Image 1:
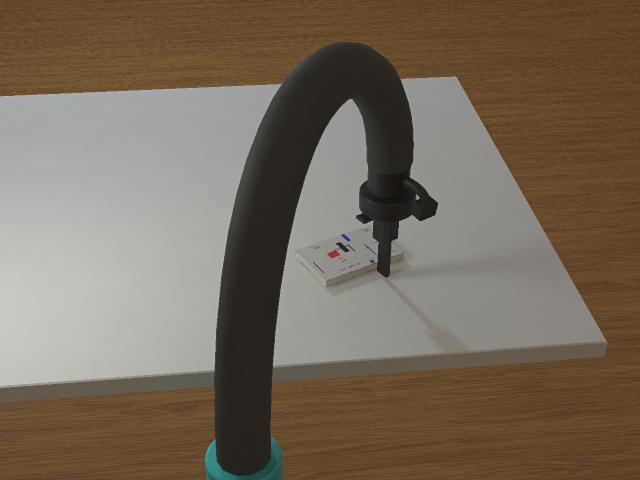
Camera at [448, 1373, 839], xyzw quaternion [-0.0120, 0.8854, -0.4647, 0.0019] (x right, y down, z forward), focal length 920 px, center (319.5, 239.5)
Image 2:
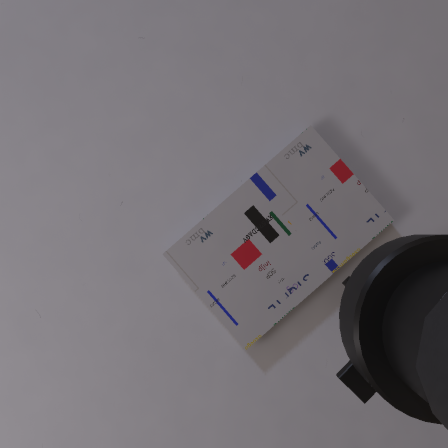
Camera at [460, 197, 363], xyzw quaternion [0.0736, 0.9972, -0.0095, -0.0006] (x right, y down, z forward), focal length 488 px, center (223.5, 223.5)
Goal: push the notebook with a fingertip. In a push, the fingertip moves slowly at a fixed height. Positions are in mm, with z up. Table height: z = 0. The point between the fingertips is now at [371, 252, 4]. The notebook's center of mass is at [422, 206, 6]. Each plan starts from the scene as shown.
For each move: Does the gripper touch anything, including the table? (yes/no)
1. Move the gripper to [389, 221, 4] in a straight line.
yes
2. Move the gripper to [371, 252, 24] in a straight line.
no
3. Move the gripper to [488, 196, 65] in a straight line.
yes
